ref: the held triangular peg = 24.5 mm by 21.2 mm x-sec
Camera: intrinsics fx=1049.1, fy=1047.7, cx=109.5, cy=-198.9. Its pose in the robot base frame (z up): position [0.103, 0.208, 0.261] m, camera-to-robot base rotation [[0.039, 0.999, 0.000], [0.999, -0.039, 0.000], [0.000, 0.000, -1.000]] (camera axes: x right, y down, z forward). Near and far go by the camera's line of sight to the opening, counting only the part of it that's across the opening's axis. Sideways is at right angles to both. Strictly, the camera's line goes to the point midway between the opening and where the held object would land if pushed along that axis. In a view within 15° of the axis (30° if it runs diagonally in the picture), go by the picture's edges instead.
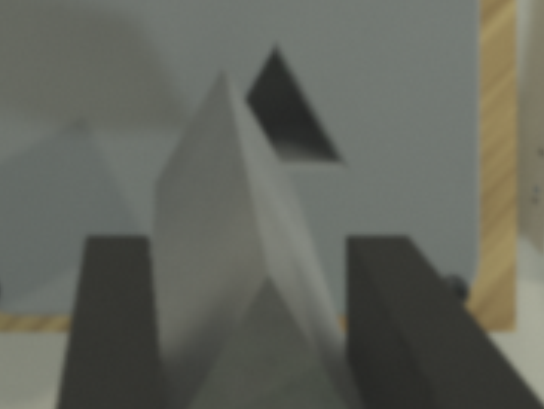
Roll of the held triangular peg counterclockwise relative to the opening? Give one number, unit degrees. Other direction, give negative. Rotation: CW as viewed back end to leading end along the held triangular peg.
0
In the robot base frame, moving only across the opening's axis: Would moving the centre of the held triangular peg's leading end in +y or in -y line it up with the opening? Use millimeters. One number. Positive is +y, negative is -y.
12
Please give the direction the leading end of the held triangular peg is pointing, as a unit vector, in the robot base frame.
[0.00, 0.05, -1.00]
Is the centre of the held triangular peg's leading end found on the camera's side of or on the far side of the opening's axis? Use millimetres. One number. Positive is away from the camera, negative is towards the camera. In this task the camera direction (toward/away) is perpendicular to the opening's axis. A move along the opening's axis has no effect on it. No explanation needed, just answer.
-6
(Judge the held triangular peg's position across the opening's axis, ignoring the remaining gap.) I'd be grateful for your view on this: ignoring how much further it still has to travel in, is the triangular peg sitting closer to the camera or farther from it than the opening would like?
closer
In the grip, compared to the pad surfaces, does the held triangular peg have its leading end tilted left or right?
Right
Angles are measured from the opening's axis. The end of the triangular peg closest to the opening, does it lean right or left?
It leans right.
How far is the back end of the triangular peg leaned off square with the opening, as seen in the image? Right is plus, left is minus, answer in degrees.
-3°
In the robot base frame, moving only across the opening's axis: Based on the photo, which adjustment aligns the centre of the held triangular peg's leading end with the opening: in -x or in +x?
+x
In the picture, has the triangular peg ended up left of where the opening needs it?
Yes
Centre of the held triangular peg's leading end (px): (223, 144)
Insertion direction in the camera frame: [0.00, 0.00, 1.00]
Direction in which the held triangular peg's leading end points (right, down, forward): [0.05, 0.00, 1.00]
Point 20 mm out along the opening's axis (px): (292, 161)
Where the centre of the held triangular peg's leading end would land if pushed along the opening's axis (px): (214, 116)
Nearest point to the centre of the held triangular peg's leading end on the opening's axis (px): (289, 155)
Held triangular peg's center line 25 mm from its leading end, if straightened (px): (241, 197)
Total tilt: 3°
